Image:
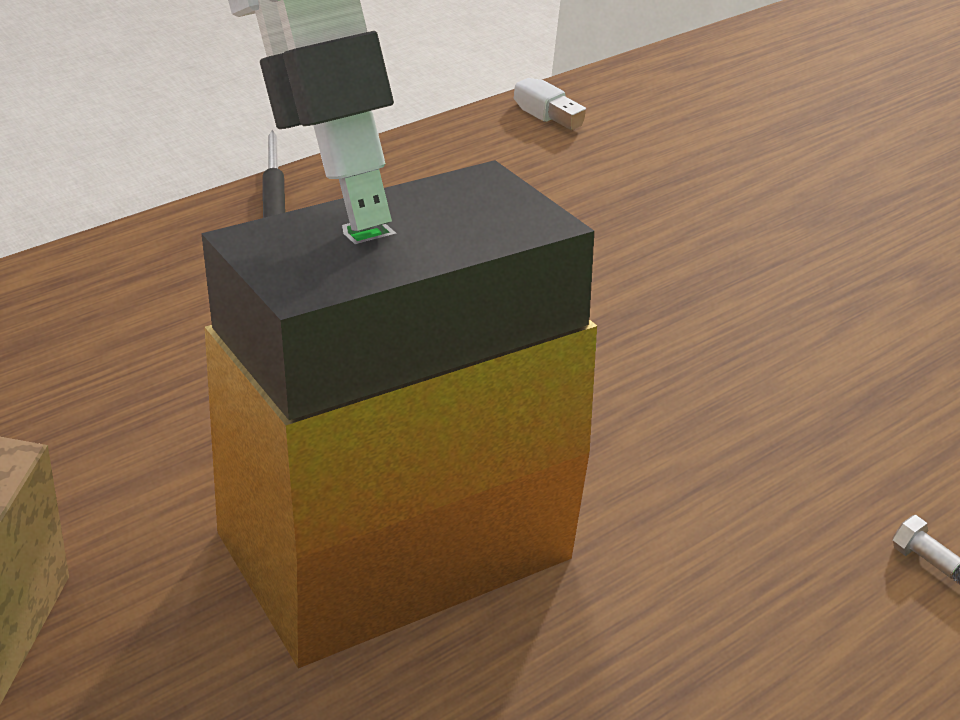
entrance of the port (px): (366, 230)
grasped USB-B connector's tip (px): (369, 226)
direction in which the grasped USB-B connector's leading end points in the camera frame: [0.22, 0.95, 0.22]
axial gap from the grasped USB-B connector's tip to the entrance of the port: 2 mm
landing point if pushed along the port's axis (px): (370, 233)
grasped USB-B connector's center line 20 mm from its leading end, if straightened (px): (366, 142)

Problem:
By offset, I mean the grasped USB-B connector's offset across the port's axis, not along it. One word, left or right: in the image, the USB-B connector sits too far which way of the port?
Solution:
right

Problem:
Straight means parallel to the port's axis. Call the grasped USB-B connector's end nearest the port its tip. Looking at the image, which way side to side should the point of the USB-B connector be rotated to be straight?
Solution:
Left

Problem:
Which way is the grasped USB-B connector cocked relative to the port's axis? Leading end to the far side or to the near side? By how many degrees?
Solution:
near side, 21.1 degrees
